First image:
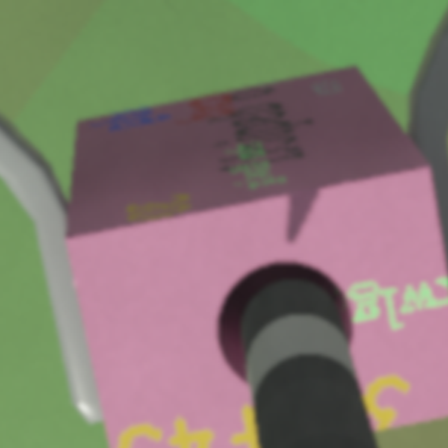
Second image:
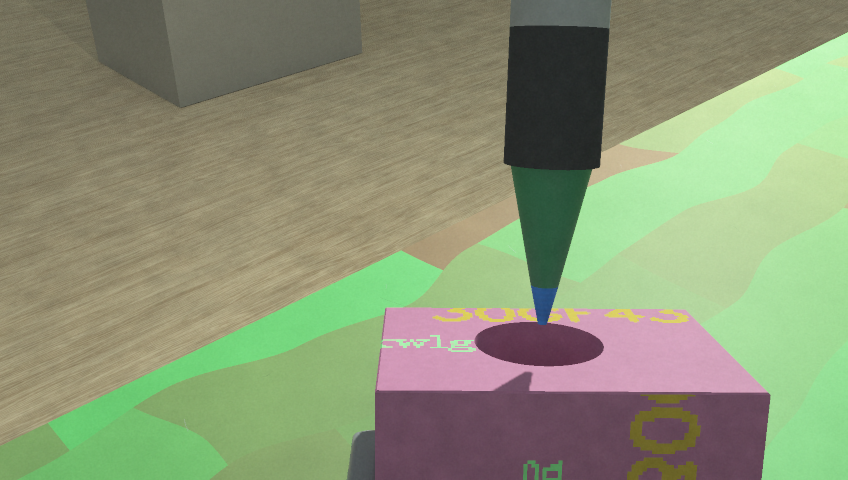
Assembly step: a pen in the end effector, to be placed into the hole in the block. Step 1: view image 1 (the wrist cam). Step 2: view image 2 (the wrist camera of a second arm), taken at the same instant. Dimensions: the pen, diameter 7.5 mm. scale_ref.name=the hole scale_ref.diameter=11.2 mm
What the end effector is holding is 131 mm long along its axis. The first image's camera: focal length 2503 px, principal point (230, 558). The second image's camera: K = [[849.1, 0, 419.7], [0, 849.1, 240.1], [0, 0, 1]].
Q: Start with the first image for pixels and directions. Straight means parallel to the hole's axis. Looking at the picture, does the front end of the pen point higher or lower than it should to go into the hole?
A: higher
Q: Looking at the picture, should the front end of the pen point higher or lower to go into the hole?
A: lower
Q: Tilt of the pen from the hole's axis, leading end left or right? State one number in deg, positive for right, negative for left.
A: 0.7
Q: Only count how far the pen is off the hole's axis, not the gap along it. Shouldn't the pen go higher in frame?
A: No
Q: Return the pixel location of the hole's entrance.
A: (285, 328)
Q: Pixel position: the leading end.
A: (283, 287)
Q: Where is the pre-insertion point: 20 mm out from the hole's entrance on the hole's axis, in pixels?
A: (302, 389)
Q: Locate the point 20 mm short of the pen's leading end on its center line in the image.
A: (297, 353)
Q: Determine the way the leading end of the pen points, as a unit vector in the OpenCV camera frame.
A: [-0.03, -0.34, 0.94]
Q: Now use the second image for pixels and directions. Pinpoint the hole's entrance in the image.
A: (538, 342)
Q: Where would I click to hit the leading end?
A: (542, 323)
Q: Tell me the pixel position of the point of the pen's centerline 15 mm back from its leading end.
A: (552, 139)
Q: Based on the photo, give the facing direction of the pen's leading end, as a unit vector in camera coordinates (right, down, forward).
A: [-0.03, 0.98, 0.20]
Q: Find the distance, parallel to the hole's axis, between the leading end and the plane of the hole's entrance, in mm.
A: 3.1 mm
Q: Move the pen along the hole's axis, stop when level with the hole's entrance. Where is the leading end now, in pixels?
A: (540, 359)
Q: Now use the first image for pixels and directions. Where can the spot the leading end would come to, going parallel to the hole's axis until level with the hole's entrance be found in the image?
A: (280, 279)
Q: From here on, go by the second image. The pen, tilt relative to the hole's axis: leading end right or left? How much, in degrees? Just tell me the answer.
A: Left, 0.8 deg
